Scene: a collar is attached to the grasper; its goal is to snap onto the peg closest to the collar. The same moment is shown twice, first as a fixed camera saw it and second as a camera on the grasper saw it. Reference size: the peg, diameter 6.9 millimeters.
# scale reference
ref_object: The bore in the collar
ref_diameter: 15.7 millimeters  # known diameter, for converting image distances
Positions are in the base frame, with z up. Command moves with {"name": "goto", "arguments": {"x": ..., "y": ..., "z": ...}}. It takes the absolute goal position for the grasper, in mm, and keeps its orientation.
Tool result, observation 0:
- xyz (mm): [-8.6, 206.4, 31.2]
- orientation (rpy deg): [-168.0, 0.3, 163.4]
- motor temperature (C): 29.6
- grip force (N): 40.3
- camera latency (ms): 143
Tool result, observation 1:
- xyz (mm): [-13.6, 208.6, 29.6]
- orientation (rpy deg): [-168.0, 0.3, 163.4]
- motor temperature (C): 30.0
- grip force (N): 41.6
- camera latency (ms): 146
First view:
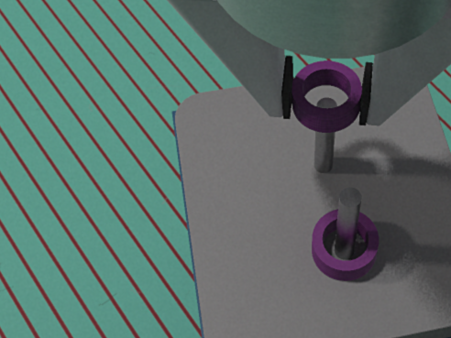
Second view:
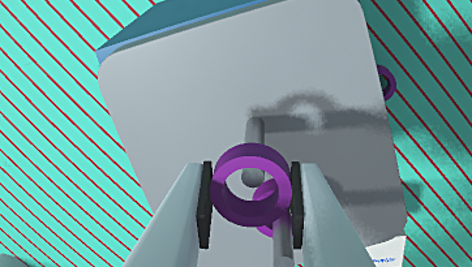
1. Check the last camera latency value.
146 ms
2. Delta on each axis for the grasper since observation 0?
[-5.0, 2.2, -1.6]
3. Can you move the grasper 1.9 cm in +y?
{"name": "goto", "arguments": {"x": -13.6, "y": 227.6, "z": 29.6}}
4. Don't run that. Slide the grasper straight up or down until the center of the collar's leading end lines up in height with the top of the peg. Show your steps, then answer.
Now at [-13.6, 208.6, 29.6]
Move by [0.0, 0.0, -0.5]
x: -13.6 + 0.0 = -13.6
y: 208.6 + 0.0 = 208.6
z: 29.6 - 0.5 = 29.1
Answer: {"name": "goto", "arguments": {"x": -13.6, "y": 208.6, "z": 29.1}}
